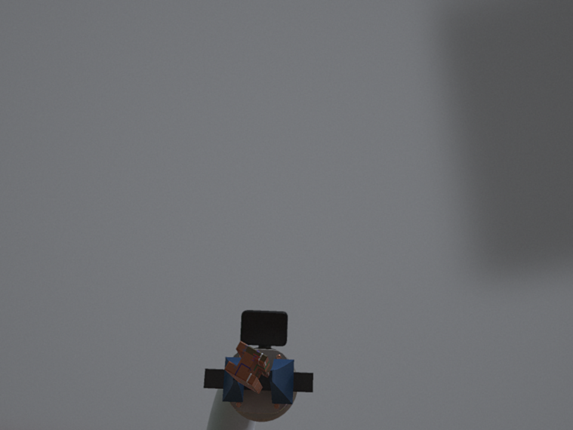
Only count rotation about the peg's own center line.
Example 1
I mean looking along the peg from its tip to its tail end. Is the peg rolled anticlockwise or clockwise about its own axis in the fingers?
Clockwise
